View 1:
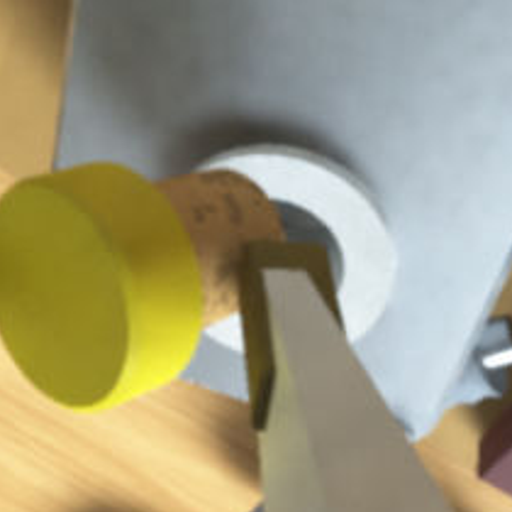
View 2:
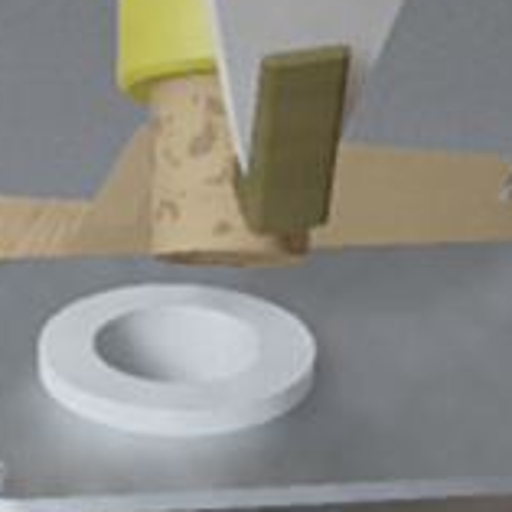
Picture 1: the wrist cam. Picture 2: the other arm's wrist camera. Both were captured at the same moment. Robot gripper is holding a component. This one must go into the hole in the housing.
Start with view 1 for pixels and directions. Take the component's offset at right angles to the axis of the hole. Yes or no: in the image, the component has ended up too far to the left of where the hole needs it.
Yes
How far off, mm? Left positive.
7 mm
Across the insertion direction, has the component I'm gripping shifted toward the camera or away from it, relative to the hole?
It has shifted toward the camera.
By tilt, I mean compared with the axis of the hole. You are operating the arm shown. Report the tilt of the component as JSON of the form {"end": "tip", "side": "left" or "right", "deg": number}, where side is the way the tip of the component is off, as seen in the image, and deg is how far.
{"end": "tip", "side": "right", "deg": 30}
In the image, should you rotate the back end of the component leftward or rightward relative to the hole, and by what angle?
Rightward, 30°
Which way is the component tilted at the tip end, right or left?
Right
